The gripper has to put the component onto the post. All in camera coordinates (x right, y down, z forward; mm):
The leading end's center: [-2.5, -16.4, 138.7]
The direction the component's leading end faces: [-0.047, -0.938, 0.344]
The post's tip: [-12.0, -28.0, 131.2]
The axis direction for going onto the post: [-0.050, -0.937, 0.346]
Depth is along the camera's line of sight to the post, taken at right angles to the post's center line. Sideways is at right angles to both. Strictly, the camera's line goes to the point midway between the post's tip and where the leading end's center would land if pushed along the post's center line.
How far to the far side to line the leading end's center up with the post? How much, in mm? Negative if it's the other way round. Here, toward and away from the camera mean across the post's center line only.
-11

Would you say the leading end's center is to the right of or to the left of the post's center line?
Right

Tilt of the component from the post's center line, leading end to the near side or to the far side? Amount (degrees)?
0°
